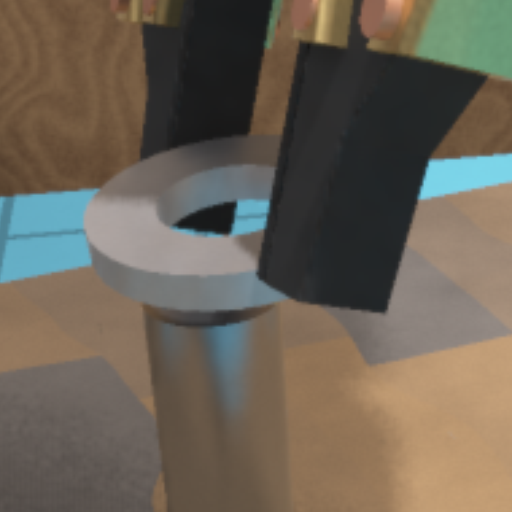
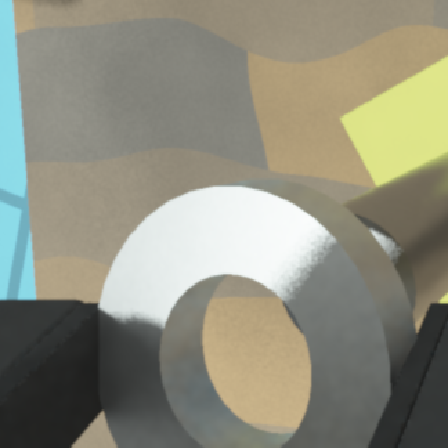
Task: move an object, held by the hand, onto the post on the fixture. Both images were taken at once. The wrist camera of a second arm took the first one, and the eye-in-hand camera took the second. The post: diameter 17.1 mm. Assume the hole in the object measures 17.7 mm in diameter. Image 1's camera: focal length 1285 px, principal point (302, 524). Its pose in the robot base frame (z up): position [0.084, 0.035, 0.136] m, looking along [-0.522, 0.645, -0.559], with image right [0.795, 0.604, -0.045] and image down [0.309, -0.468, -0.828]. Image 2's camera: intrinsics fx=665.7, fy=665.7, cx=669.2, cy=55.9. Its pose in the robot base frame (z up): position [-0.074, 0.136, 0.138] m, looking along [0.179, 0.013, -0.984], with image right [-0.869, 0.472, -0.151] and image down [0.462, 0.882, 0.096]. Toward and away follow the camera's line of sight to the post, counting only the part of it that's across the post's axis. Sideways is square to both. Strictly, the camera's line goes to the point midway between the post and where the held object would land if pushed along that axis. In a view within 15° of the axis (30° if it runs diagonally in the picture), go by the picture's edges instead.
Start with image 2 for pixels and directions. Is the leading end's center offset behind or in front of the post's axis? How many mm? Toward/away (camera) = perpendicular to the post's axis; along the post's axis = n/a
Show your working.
Image 2: leading end at (272, 346), post at (345, 285)
Image 1: leading end at (236, 235), post at (211, 297)
Let g be the gap along the axis, d the offset away from image 2's camera, and s the offset downward in image 2
s ≈ 0.8 mm
In image 2 it looks 8.4 mm out along the axis: 0.66 g + 0.75 d - 0.01 s = 8.4
In image 1 it looks 7.0 mm out along the axis: 0.92 g - 0.23 d + 0.33 s = 7.0
Solving: g = 8.3 mm, d = 3.9 mm
=> Behind, 3.9 mm

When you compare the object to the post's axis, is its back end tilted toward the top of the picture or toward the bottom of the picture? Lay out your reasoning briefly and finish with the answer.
Leading end at (272, 346)
10 mm back along its center line: (180, 393)
If it were straight, that would be at (188, 405)
The difference has a component of 14.6 px toward the top of the picture
At about 11.37 px/mm, that's 14.6 / 11.37 = 1.3 mm
Its back end leans asin(1.3 / 10) = 7° that way, so its leading end points toward the bottom of the picture
=> Up

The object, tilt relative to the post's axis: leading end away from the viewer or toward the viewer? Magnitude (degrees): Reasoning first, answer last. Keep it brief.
Leading end at (272, 346)
10 mm back along its center line: (180, 393)
If it were straight, that would be at (188, 405)
The difference has a component of 1.1 px away from the viewer
At about 9.37 px/mm, that's 1.1 / 9.37 = 0.1 mm
Its back end leans asin(0.1 / 10) = 1° that way, so its leading end points toward the viewer
=> Toward, 1 degree

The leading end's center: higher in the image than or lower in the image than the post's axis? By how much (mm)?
Lower, 0.8 mm
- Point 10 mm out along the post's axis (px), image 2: (282, 329)
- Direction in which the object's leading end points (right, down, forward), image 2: [0.23, 0.00, 0.97]
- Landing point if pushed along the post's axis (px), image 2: (325, 308)
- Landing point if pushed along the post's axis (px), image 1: (241, 300)

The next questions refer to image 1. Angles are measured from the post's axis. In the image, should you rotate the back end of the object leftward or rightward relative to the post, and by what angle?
Rightward, 4°

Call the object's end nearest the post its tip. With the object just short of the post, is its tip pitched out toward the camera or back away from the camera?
Back away from the camera
